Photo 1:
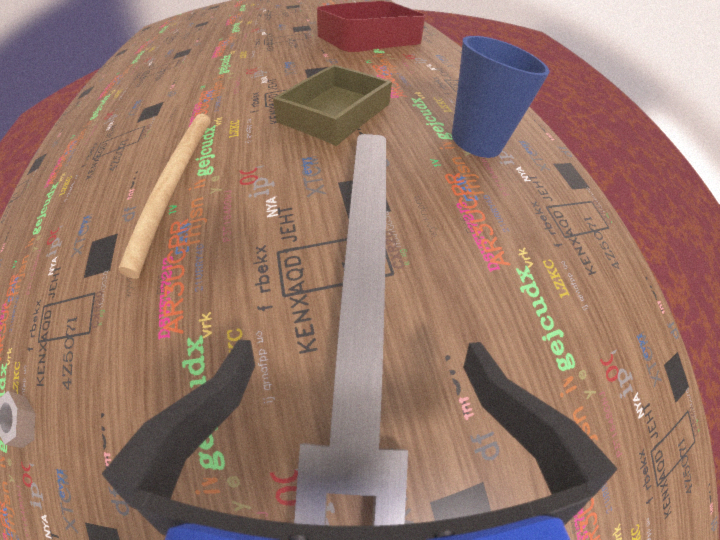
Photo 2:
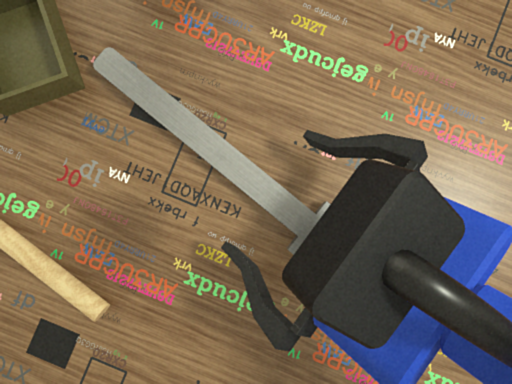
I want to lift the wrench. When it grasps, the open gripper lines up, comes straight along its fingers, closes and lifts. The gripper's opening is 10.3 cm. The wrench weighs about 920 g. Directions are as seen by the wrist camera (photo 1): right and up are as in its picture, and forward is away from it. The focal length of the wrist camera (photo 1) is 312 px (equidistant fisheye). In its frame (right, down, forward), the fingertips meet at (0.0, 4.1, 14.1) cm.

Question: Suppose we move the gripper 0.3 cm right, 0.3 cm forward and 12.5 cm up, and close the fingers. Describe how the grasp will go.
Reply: The fingers miss it, and close on air.
